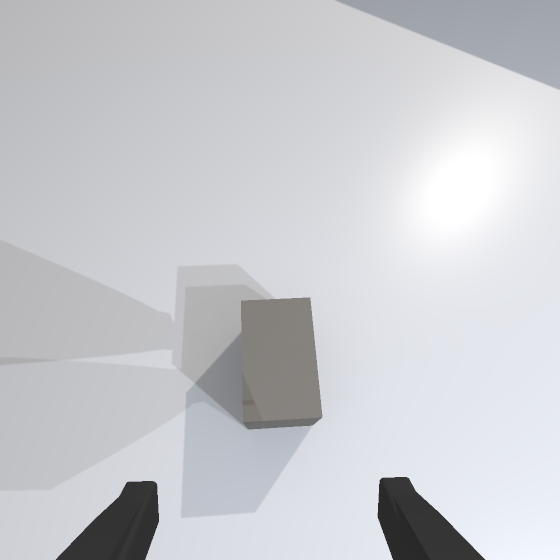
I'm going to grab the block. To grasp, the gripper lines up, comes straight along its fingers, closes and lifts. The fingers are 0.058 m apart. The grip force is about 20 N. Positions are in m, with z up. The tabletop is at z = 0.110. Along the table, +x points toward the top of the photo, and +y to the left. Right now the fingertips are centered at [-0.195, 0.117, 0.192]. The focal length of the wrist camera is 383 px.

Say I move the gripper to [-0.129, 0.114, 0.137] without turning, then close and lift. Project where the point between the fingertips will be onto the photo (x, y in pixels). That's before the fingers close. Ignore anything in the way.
[275, 326]

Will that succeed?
Yes

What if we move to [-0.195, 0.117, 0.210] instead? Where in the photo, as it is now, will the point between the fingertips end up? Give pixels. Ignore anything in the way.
[269, 506]

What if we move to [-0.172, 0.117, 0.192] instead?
[268, 408]

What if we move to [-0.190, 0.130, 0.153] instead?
[233, 473]

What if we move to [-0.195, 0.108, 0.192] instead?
[300, 499]

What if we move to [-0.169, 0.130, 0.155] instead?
[235, 412]

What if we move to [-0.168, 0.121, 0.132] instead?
[258, 415]
